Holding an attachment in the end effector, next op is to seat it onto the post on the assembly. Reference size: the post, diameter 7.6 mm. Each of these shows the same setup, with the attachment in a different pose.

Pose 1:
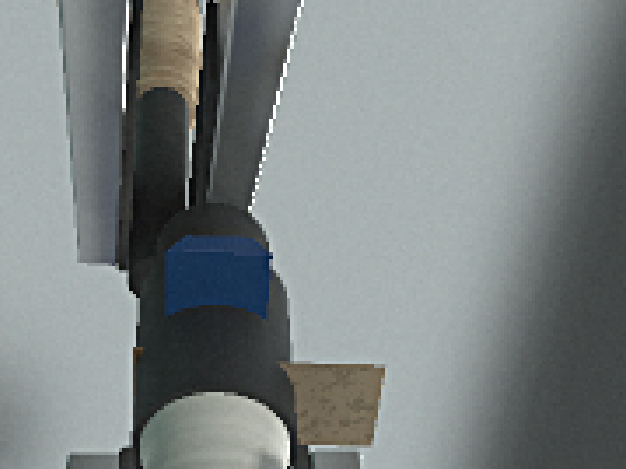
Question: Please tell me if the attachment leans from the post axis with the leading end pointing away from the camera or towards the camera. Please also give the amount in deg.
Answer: away, 2 degrees

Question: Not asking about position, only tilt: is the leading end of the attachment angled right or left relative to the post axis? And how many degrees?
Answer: 0 degrees

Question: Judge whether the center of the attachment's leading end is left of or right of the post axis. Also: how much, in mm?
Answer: right, 7 mm
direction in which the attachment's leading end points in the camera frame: [-0.03, -0.74, 0.67]

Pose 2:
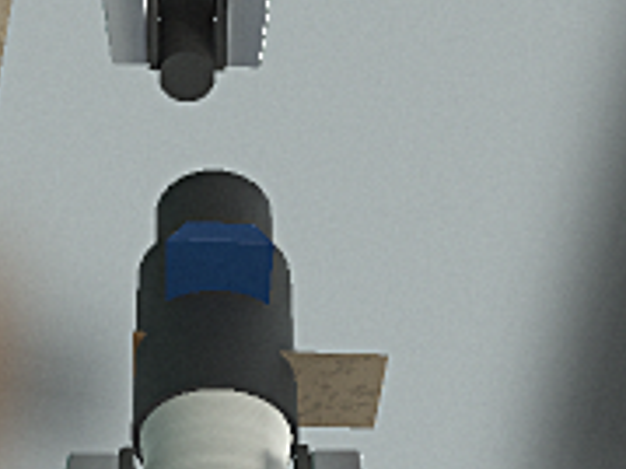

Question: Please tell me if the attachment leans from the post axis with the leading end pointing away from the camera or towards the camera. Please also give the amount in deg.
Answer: towards, 2 degrees

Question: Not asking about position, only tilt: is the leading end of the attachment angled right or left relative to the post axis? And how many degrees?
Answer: 0 degrees

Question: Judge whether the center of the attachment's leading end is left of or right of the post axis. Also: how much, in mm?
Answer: right, 3 mm
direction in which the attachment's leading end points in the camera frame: [-0.03, -0.81, 0.58]
